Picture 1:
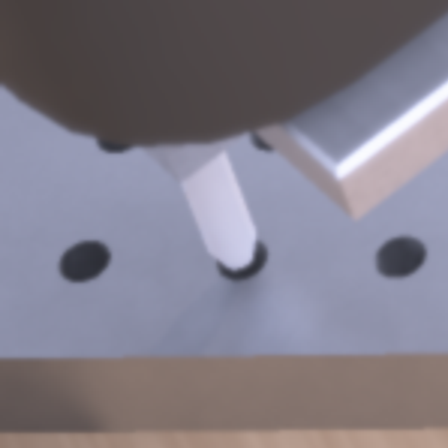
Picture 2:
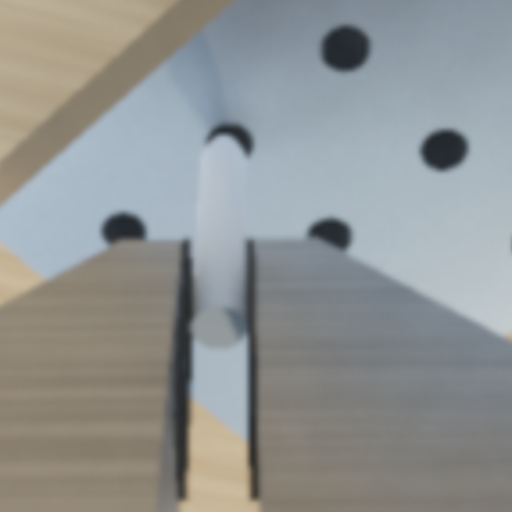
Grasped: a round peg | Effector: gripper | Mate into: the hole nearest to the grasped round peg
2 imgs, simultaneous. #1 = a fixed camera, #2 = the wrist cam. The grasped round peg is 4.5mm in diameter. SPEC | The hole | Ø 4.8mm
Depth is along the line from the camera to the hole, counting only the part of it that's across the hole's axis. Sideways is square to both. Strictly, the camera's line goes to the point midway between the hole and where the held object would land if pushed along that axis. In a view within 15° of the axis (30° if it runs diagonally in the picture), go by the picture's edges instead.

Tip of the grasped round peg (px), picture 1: (237, 256)
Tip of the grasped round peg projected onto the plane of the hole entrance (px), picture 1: (241, 265)
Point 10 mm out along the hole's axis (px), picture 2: (229, 198)
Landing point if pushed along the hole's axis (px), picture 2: (223, 140)
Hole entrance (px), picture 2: (229, 144)
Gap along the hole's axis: 1 mm
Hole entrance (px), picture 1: (242, 259)
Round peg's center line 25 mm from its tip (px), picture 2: (219, 303)
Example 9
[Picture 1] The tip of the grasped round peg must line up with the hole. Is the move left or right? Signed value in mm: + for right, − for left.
0
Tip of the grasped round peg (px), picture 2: (223, 147)
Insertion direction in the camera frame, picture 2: [0.02, -0.59, 0.81]
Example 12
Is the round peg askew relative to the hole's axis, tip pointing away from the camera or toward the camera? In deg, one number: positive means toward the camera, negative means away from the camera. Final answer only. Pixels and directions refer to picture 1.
0
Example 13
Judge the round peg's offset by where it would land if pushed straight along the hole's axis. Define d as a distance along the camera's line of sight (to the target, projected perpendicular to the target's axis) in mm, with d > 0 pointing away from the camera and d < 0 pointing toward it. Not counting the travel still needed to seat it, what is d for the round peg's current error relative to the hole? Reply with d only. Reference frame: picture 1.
-1
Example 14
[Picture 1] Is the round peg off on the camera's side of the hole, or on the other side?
the camera's side
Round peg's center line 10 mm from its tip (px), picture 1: (212, 190)
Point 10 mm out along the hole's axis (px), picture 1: (214, 194)
